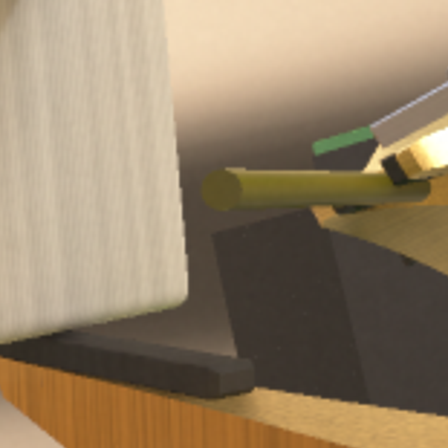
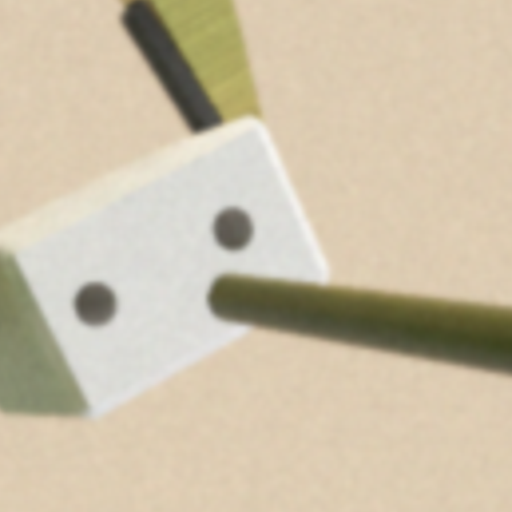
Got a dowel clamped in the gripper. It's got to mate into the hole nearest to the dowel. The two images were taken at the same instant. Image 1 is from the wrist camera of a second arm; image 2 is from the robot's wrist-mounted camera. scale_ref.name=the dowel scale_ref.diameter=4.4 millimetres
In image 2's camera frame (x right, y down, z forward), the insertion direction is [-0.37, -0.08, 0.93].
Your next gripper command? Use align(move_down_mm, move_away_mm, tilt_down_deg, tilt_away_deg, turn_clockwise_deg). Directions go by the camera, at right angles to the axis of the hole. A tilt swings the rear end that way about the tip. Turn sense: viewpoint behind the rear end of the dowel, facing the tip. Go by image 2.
align(-1.0, -3.2, -7, 1, 0)
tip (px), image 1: (221, 189)
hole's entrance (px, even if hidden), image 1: (96, 233)
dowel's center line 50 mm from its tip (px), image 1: (383, 188)
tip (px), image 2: (229, 297)
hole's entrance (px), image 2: (95, 304)
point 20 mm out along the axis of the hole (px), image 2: (171, 293)
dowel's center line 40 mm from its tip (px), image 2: (492, 338)
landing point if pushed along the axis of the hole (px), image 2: (126, 310)
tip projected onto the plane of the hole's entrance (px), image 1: (75, 205)
